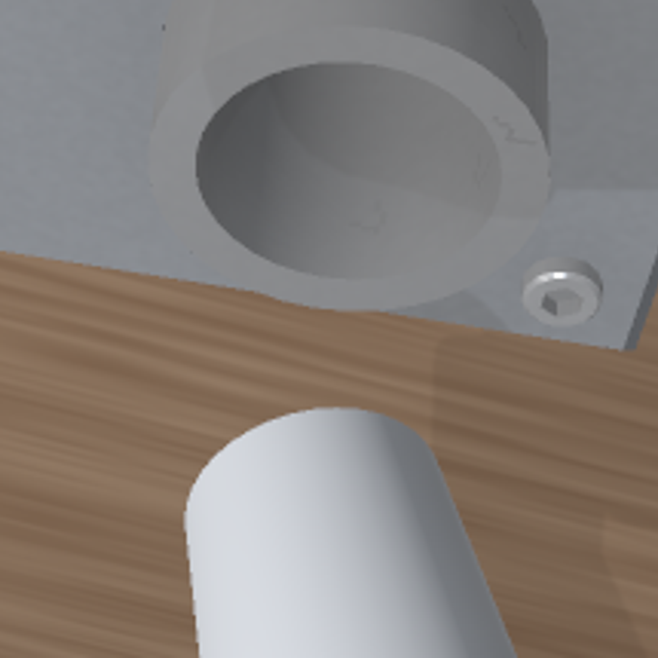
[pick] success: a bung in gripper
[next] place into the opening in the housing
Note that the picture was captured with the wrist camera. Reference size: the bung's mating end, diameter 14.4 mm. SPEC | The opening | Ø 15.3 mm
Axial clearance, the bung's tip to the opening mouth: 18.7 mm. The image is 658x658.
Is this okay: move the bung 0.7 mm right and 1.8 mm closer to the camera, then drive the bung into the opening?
Not yet. Swing the bung's back end 14° left and 5° farther from the camera, pivoting on its tip. Then make that move, and slide it straight in.
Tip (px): (313, 503)
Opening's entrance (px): (348, 174)
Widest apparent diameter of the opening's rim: 306 px
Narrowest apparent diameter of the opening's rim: 216 px
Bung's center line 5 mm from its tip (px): (335, 589)
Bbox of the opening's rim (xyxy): [195, 62, 501, 278]
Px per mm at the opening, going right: 20.0
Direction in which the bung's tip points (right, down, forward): [-0.17, -0.52, 0.84]
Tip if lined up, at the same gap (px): (330, 478)
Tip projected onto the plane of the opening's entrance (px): (332, 199)
